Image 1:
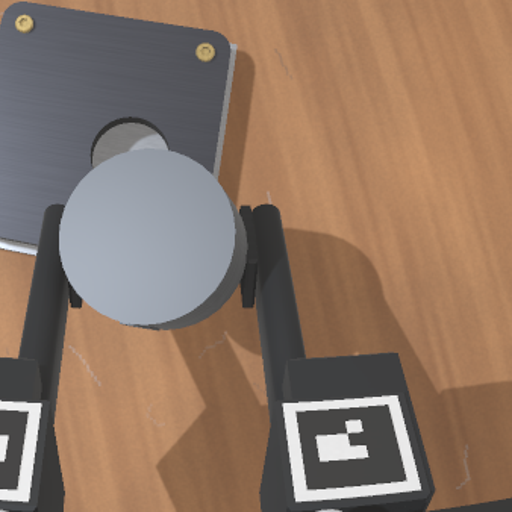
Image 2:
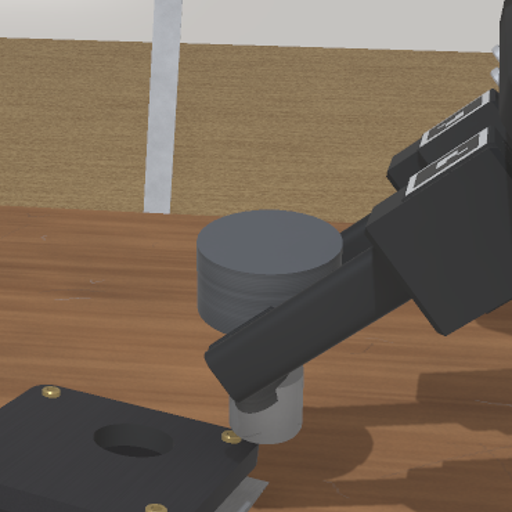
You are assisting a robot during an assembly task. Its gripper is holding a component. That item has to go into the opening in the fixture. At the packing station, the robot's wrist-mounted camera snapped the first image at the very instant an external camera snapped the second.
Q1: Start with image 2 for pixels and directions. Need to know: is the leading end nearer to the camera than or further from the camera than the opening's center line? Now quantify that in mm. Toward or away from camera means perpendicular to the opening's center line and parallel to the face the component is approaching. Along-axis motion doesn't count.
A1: further, 10 mm

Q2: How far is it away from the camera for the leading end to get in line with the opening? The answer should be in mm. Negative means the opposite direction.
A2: -10

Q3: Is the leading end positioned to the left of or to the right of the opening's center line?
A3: right

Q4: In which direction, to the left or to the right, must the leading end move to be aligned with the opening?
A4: left

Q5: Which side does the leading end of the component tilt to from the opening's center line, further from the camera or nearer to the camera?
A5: further

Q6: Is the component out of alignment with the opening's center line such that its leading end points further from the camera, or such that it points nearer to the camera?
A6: further

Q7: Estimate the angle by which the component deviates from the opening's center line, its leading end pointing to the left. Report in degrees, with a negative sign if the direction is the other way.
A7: -5.2
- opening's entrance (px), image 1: x=130, y=155
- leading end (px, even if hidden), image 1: x=196, y=269
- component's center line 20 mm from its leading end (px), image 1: x=176, y=256
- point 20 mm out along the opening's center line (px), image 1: x=126, y=132
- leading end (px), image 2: x=265, y=424
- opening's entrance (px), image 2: x=133, y=439
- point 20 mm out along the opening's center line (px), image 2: x=141, y=348
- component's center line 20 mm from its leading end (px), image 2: x=266, y=342
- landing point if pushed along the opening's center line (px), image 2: x=263, y=437
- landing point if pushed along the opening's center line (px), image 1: x=196, y=270

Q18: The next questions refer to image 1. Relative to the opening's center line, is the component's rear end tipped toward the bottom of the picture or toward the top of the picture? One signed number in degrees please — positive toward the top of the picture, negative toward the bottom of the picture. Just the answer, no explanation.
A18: 3.2

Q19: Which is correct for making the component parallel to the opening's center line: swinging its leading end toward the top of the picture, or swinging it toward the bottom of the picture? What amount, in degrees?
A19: up, 3.2°
